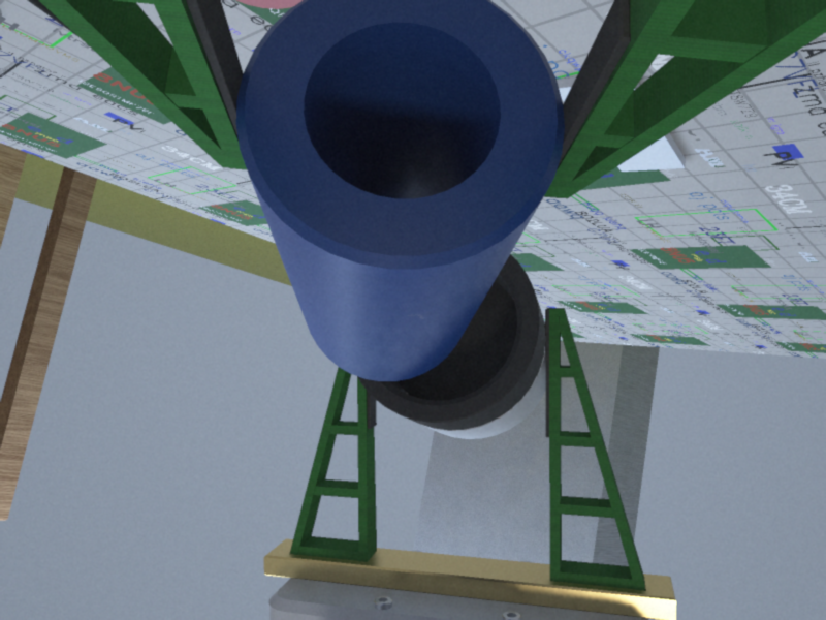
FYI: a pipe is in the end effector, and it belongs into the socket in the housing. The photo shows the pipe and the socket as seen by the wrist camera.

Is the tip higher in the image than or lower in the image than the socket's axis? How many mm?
Higher, 1.4 mm

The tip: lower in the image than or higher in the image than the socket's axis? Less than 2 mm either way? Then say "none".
none

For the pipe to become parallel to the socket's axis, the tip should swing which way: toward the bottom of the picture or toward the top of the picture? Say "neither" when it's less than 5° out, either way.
neither

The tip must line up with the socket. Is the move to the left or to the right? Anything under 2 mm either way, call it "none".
Right

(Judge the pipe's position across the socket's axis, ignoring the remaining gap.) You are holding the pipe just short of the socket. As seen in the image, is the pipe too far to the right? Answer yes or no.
No

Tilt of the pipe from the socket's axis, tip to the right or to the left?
Left

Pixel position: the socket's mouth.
(438, 322)

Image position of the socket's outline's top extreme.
(437, 249)

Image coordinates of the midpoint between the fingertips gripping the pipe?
(398, 165)

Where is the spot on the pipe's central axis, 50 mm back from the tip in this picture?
(394, 214)

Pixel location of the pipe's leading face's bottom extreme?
(386, 381)

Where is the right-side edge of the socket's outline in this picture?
(516, 316)

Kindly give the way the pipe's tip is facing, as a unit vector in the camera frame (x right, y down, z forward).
[-0.06, 0.25, 0.97]

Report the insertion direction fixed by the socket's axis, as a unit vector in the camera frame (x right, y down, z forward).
[0.26, 0.26, 0.93]

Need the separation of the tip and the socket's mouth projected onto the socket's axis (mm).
17.8 mm

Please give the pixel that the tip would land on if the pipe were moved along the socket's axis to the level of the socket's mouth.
(407, 318)

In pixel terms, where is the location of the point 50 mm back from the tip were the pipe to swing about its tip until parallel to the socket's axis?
(294, 212)

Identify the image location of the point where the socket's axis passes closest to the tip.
(420, 302)
